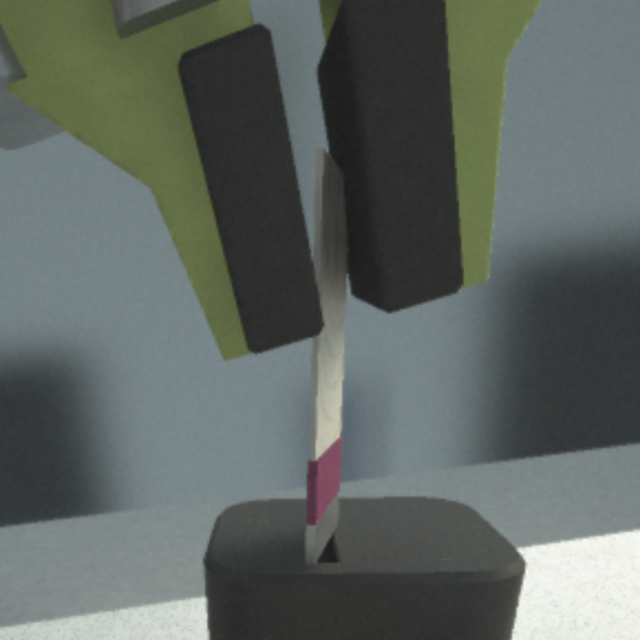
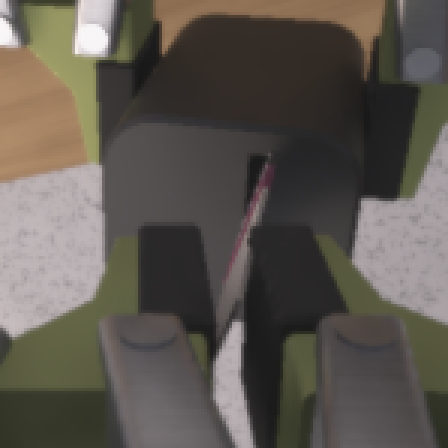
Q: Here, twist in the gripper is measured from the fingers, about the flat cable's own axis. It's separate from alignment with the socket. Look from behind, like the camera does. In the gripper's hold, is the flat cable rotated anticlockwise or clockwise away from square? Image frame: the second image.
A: It's rotated clockwise by 15 degrees.
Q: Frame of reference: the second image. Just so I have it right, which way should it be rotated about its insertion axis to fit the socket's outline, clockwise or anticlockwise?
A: Anticlockwise
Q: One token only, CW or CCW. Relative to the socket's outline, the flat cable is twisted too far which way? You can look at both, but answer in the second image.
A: CW
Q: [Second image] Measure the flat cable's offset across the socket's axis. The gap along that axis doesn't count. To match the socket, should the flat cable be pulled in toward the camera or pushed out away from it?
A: Pushed out
